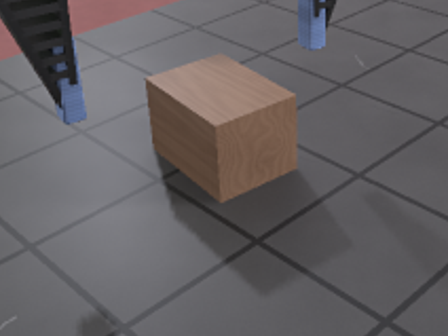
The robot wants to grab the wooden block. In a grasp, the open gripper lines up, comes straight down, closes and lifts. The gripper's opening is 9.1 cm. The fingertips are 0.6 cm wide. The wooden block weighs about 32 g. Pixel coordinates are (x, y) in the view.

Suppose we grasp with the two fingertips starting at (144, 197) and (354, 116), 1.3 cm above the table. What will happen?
It's held firmly, and lifts cleanly.
